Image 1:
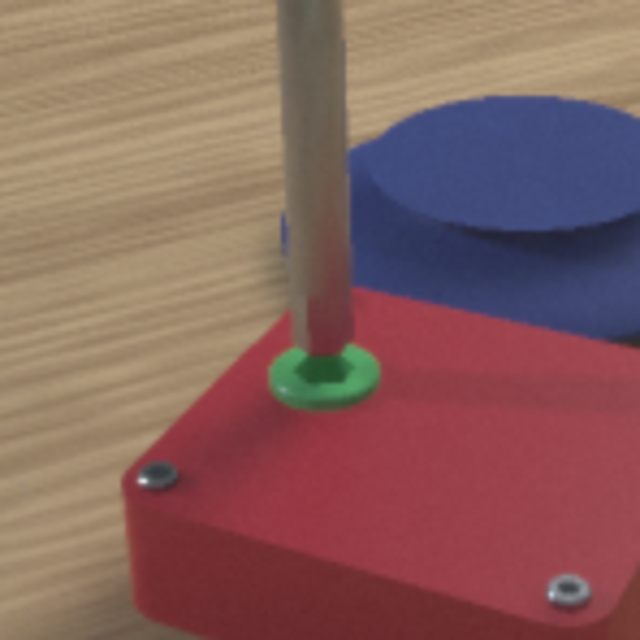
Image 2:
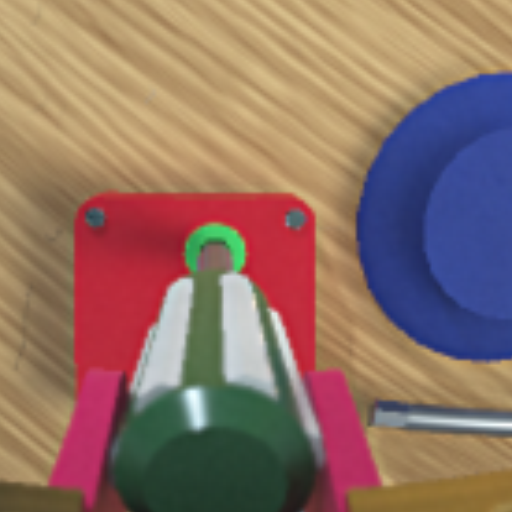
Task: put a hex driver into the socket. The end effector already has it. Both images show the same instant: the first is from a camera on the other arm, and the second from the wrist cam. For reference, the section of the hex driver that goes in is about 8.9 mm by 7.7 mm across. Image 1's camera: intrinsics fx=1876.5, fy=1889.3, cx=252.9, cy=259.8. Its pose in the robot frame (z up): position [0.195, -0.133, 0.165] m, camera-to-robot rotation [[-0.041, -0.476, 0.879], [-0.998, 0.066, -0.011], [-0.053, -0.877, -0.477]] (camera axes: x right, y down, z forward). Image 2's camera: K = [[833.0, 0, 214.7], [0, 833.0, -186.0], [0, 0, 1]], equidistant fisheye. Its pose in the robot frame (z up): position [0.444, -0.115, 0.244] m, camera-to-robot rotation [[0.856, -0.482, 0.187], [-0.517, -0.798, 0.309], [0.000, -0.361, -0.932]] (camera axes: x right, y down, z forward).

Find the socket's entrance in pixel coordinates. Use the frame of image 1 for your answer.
(324, 368)
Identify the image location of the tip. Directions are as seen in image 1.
(323, 344)
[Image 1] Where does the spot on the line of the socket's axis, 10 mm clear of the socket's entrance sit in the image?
(321, 308)
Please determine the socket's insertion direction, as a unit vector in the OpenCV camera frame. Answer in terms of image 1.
[0.05, 0.88, 0.48]
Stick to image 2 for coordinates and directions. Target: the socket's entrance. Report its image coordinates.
(215, 254)
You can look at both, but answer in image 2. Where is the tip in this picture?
(215, 256)
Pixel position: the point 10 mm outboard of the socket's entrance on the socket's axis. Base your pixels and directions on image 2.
(215, 260)
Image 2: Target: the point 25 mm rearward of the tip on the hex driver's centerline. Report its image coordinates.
(215, 273)
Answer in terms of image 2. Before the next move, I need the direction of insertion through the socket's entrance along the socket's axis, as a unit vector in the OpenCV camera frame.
[0.00, 0.36, 0.93]
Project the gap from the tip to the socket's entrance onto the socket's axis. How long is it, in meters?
0.0041 m
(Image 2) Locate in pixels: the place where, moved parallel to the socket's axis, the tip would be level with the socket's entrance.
(215, 254)
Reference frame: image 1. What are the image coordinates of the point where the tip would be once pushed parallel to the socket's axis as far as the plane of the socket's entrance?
(324, 368)
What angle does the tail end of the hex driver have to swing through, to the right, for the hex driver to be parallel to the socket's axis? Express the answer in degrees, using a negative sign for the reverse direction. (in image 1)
0.0
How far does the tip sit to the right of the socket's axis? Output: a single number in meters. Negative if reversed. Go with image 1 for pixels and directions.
0.0000
